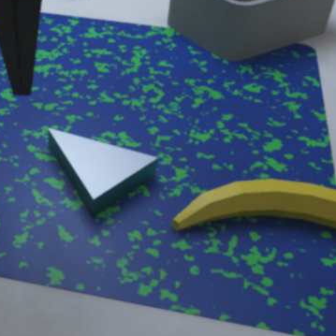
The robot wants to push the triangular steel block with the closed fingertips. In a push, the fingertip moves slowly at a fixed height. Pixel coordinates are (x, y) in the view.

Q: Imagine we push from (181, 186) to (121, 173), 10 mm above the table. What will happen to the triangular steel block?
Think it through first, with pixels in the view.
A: In the view, it goes mostly left.
The center of mass is at (98, 169).
The push's line passes through the center of mass.
Pushing left, through the center of mass, slides it with almost no turn.
Answer: It slides along with almost no turn.
